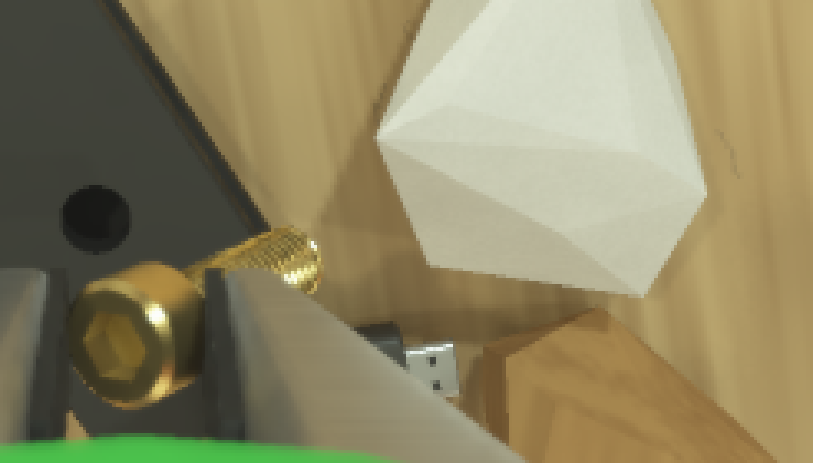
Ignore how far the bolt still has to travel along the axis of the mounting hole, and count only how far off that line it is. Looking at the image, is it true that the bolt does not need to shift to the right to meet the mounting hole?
Yes

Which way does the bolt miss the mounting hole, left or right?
right

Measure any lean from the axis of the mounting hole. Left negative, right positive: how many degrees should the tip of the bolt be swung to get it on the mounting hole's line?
-34.8°

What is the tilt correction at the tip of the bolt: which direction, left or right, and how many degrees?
Left, 34.8°

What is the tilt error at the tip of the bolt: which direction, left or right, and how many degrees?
Right, 34.8°

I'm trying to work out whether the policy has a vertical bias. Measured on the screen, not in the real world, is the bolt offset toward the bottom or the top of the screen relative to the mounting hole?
Top
